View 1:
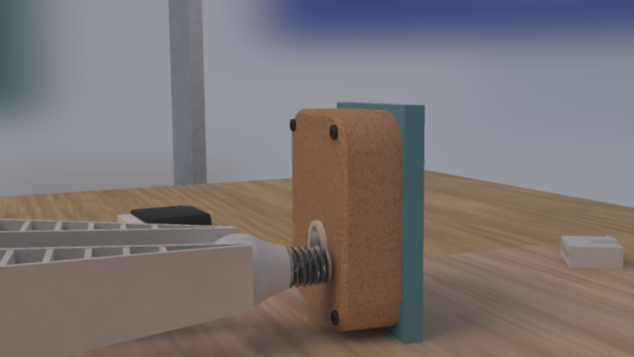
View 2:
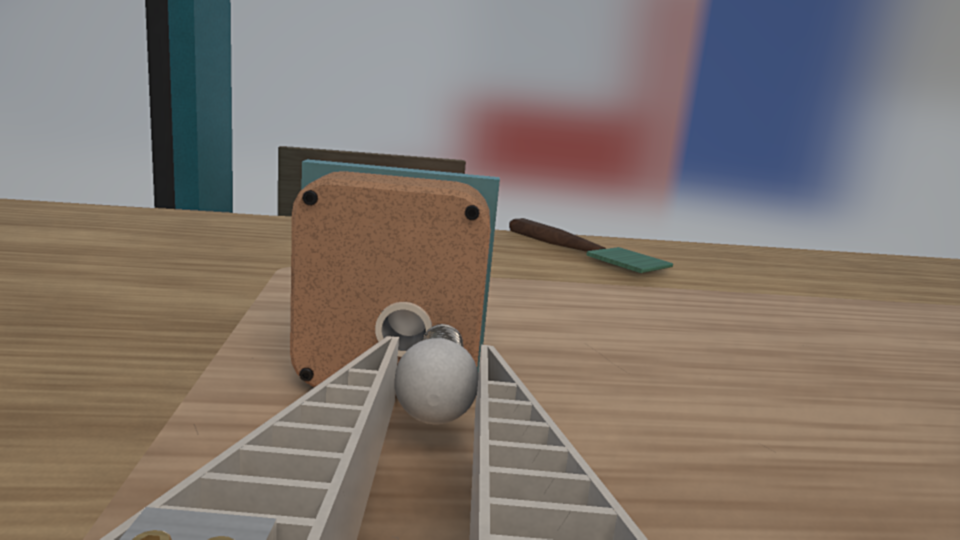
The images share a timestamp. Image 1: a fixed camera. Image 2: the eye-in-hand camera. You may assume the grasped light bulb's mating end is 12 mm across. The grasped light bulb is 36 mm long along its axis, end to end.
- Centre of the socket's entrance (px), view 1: [315, 247]
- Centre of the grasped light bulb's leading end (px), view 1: [326, 264]
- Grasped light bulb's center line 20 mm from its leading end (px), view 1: [257, 270]
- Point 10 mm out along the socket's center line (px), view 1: [283, 249]
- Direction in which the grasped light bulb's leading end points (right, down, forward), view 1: [0.96, -0.04, 0.28]
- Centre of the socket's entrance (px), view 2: [403, 330]
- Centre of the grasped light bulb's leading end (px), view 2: [442, 342]
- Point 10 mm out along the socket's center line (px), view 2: [399, 343]
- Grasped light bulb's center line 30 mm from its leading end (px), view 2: [435, 389]
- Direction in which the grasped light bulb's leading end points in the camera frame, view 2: [0.01, -0.27, 0.96]
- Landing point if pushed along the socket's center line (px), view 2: [443, 342]
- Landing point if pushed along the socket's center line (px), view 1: [326, 264]
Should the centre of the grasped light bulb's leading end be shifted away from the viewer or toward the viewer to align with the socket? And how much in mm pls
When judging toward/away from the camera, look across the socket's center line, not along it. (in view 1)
Away, 11 mm
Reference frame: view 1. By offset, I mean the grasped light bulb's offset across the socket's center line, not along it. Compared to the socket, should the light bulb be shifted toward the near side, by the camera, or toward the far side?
Toward the far side, 11 mm.
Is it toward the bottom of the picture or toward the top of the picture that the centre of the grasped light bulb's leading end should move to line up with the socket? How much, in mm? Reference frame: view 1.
Up, 5 mm
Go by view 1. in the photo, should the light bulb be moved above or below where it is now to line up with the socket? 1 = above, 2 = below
1
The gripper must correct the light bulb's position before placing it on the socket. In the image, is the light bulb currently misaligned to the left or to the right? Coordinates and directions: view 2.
To the right
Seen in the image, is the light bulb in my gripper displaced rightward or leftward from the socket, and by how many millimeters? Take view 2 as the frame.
Rightward, 12 mm
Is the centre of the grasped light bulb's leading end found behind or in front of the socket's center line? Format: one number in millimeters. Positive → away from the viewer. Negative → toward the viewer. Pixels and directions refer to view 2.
+1
